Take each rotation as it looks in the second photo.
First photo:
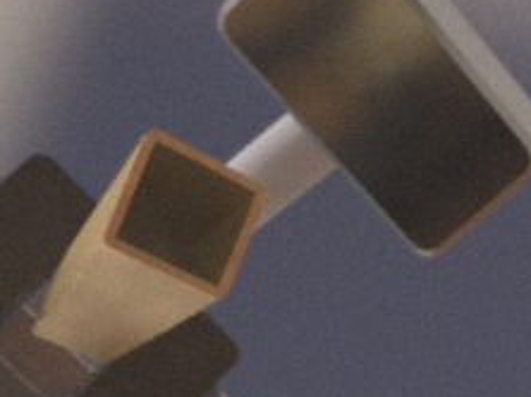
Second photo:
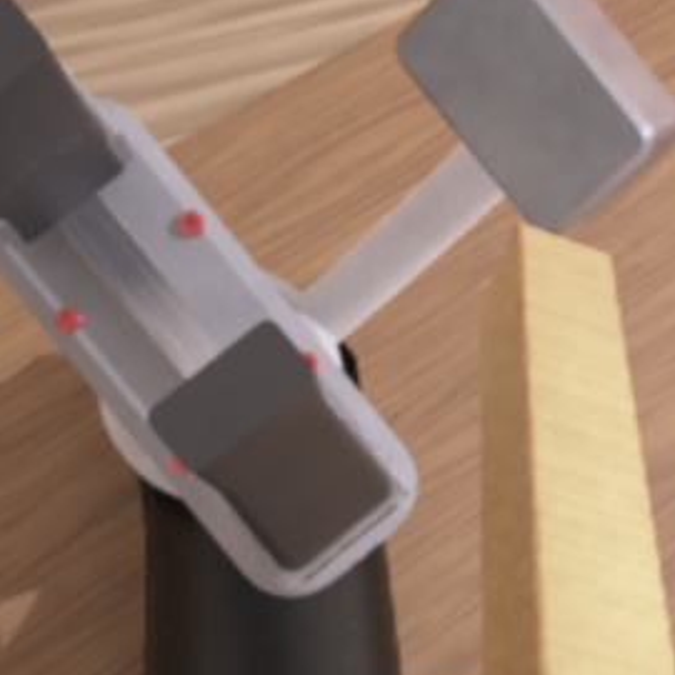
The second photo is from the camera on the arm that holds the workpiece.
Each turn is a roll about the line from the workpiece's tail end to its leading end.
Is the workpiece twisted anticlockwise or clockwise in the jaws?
Clockwise
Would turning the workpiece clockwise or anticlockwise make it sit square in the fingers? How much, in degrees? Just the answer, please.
21.7° anticlockwise
